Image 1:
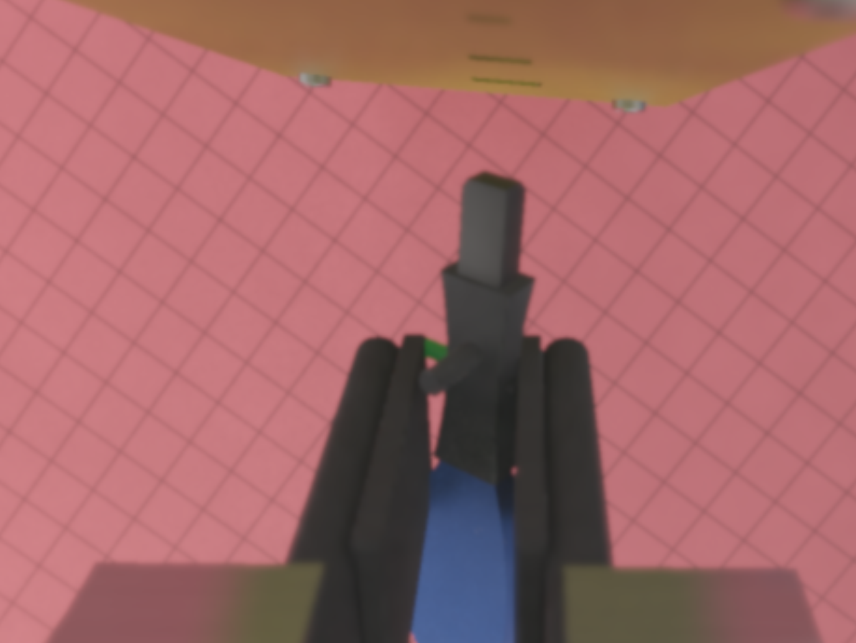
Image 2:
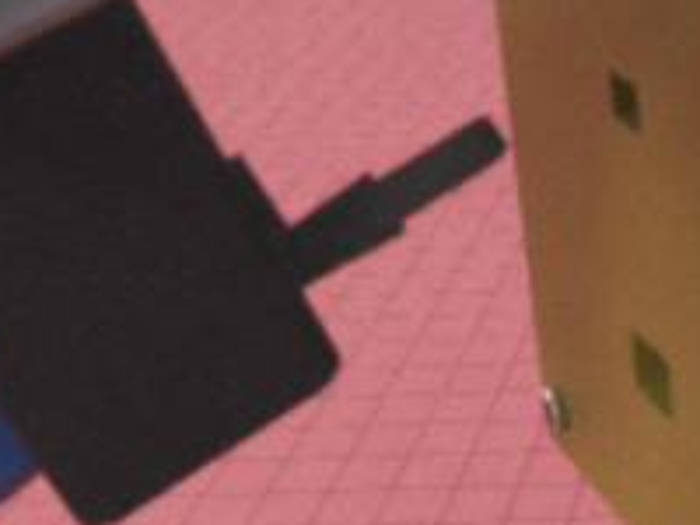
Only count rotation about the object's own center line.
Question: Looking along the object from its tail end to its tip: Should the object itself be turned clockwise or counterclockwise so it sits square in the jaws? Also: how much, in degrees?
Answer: clockwise, 32°
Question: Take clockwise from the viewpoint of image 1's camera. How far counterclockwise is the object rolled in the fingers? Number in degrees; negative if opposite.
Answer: -32
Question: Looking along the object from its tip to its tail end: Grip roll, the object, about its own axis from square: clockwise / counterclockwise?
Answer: clockwise
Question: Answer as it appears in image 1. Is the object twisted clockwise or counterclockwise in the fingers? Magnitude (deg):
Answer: clockwise, 32°
